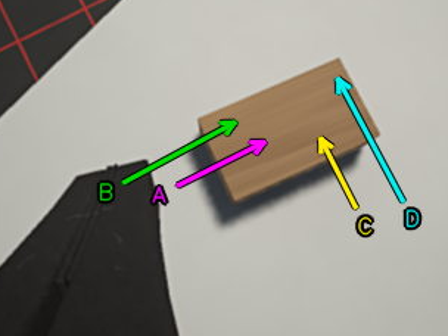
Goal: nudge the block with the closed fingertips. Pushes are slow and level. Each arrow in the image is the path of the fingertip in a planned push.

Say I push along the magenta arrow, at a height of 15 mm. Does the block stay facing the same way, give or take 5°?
Yes.
